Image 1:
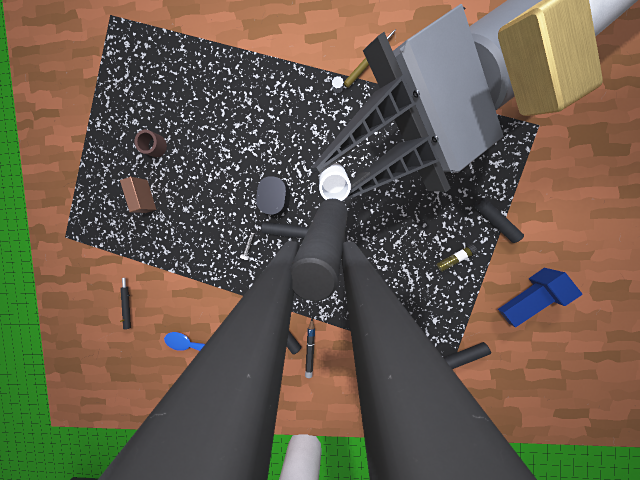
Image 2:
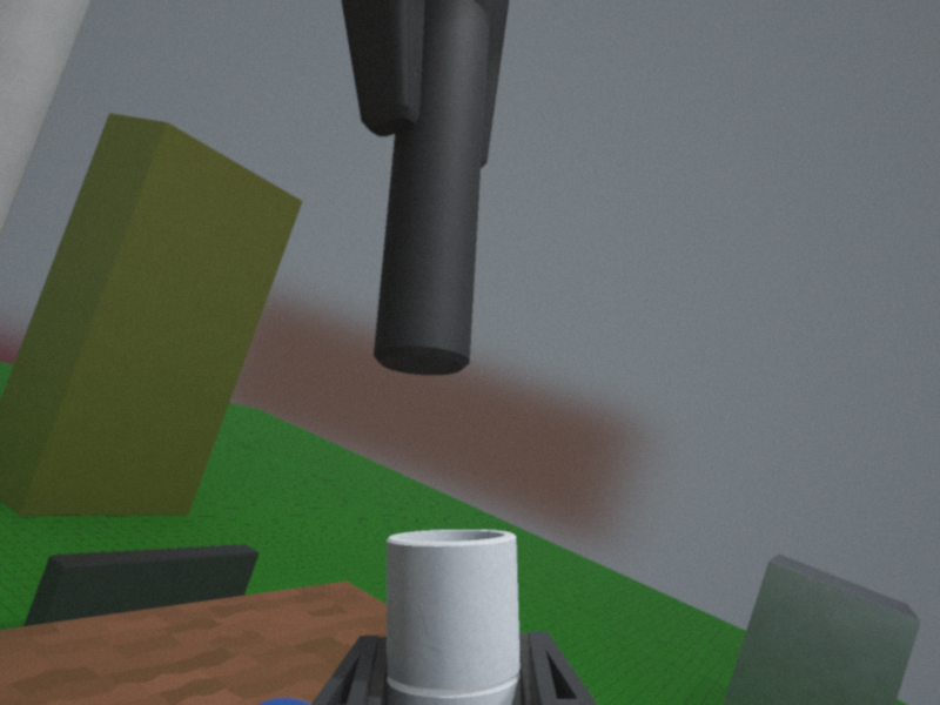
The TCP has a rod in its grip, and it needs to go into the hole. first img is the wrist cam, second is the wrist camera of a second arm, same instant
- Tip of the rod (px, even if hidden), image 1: [333, 212]
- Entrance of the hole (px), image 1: [335, 187]
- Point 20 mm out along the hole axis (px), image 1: [336, 196]
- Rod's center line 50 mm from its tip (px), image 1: [320, 253]
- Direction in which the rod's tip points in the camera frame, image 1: [0.14, -0.41, 0.90]
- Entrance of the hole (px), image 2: [451, 535]
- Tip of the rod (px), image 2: [421, 365]
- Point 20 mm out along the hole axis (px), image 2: [449, 405]
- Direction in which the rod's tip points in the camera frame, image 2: [-0.06, 0.96, -0.27]
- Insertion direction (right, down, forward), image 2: [0.02, 0.99, -0.16]
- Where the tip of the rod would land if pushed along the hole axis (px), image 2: [422, 532]
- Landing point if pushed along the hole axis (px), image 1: [331, 198]
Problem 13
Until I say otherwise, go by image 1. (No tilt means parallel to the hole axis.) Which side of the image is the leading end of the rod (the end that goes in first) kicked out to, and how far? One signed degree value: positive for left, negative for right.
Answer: -8°
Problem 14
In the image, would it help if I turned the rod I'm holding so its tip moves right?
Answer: No
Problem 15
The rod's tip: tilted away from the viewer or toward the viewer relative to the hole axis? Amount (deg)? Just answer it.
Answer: Away, 2°
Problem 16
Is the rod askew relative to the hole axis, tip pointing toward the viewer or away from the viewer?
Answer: Away
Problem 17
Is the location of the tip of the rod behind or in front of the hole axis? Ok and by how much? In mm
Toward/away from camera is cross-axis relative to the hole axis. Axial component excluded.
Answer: Behind, 6.5 mm
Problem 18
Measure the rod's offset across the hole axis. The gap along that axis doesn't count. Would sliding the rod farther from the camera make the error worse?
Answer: Yes
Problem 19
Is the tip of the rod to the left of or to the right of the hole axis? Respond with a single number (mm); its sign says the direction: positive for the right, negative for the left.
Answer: -3.4
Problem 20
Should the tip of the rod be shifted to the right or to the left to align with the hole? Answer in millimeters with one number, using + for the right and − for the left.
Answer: 3.4
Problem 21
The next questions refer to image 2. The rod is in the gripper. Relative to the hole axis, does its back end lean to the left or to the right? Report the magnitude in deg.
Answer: Right, 5°
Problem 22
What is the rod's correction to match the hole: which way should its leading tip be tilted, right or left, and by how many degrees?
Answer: Right, 5 degrees
